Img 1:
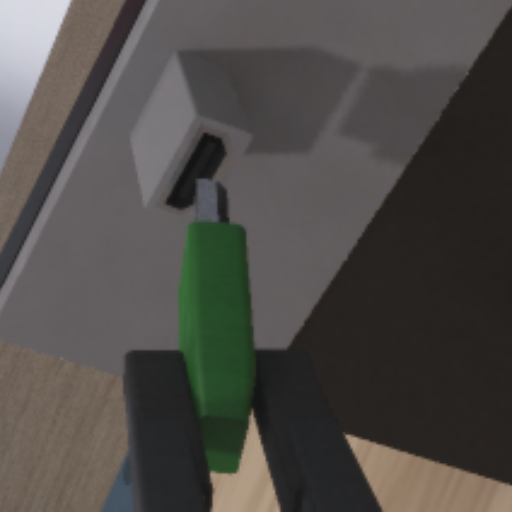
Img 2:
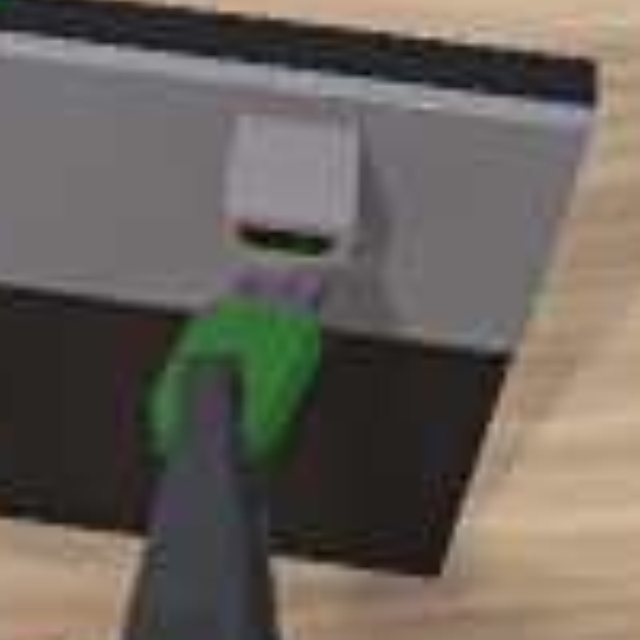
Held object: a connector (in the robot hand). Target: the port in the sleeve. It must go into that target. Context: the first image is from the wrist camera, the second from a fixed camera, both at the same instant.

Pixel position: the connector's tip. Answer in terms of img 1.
(208, 207)
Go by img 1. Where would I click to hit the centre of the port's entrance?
(198, 173)
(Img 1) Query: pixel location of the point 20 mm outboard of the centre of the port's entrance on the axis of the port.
(223, 258)
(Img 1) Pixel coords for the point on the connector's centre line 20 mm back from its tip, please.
(213, 330)
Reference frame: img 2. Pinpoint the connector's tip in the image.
(283, 283)
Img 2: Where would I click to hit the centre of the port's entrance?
(286, 241)
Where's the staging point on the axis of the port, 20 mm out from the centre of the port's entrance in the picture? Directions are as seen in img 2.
(280, 340)
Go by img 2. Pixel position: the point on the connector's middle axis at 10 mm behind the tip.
(260, 328)
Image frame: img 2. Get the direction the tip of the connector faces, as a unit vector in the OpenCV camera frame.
[0.48, -0.68, 0.55]
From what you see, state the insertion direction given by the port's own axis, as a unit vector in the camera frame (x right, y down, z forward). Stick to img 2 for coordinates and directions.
[0.19, -0.77, 0.61]
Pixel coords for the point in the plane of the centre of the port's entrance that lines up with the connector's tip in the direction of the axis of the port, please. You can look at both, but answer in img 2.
(286, 241)
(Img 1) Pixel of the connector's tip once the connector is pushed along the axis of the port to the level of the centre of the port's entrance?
(198, 173)
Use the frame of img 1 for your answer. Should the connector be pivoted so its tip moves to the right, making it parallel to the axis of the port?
No
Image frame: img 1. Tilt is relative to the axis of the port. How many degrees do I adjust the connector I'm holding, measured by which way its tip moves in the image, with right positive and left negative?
-12°
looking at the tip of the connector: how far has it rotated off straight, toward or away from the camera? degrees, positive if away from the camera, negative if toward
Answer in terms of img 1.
-13°
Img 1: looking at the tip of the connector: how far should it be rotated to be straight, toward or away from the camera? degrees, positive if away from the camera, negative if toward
+13°
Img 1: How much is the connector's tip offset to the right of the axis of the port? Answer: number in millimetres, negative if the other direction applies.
0.0
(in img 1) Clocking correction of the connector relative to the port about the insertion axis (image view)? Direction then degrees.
CW 23 deg
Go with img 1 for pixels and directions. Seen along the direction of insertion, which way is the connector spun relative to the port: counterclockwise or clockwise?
It's spun counterclockwise.
